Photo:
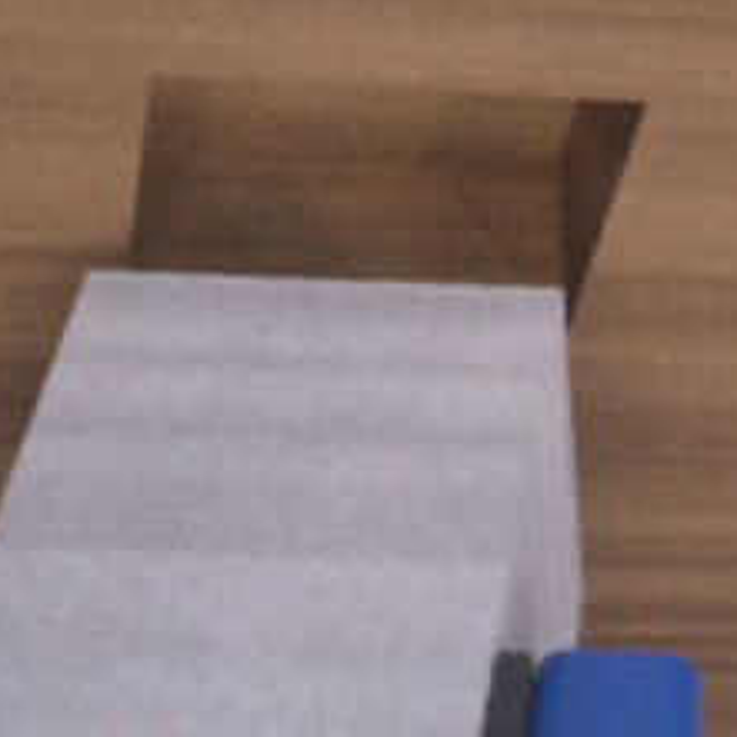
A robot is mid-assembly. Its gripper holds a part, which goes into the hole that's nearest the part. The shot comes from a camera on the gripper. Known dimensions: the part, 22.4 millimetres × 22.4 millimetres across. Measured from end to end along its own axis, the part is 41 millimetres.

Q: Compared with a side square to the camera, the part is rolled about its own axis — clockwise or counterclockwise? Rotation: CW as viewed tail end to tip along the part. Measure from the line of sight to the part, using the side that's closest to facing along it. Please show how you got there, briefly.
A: Across its tip, its midline runs from (121, 432) to (572, 450)
Square to the camera, that would run from (120, 392) to (567, 488)
So it's rolled about 15° counterclockwise
So: Counterclockwise

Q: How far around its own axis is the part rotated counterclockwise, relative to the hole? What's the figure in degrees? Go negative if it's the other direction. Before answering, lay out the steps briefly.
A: Across its tip, its midline runs from (121, 432) to (572, 450)
Matched to the hole, that would run from (119, 396) to (569, 485)
So it's rolled about 13° counterclockwise
So: 13

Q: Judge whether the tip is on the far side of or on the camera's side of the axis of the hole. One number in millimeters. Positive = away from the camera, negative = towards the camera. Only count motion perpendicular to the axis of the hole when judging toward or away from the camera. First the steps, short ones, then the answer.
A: Tip at (346, 441), hole at (374, 219)
Gap along the axis ≈ 8.5 mm
Pushed straight in, it lands at (349, 290)
Its miss has a component of 70.4 px away from the camera
Scale that way ≈ 10.32 px/mm
Offset = 70.4 / 10.32 = 6.8 mm
So: 6.8

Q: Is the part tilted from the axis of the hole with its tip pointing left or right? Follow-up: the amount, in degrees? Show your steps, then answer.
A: Tip at (346, 441)
10 mm back along its center line: (304, 606)
If it were straight, that would be at (343, 634)
The difference has a component of 39.4 px left
At about 21.8 px/mm, that's 39.4 / 21.8 = 1.8 mm
Its tail end leans asin(1.8 / 10) = 10° that way, so its tip points right
So: Right, 10°

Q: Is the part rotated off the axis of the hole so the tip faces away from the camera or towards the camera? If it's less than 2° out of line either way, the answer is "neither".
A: Away

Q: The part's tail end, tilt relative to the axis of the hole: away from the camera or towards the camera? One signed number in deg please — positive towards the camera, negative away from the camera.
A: 13
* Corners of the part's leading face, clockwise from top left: (88, 270), (561, 289), (582, 597), (150, 580)
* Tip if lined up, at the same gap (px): (372, 372)
